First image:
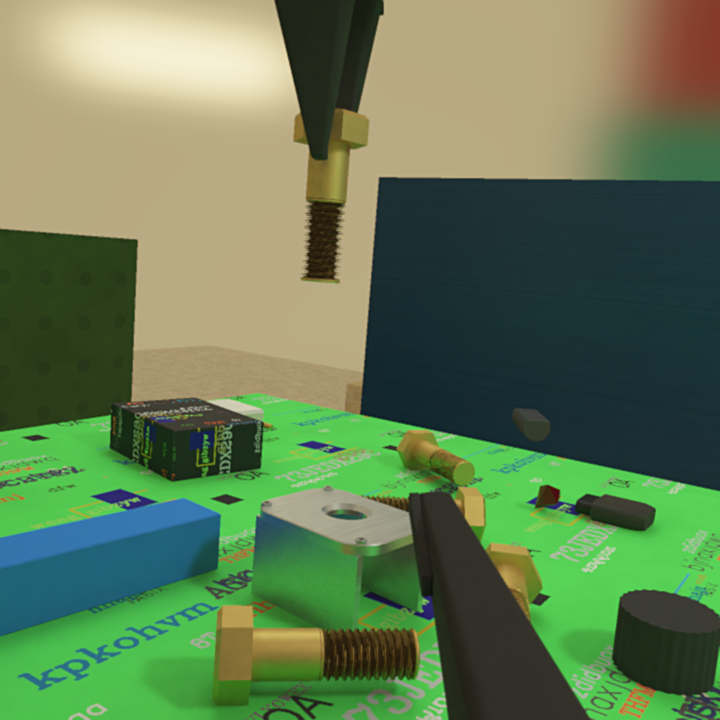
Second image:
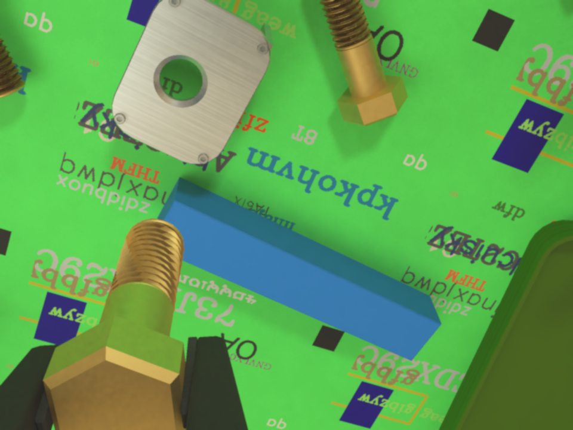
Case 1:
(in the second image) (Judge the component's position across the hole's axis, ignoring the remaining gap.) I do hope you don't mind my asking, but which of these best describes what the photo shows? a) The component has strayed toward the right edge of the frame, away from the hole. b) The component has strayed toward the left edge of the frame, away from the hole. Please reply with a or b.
a
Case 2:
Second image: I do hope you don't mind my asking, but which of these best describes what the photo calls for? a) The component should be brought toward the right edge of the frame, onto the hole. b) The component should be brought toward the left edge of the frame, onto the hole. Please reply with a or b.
b
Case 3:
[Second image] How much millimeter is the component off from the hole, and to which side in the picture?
5.3 mm to the right
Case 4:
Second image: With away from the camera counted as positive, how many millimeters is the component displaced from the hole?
16.8 mm
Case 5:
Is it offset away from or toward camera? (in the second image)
Away
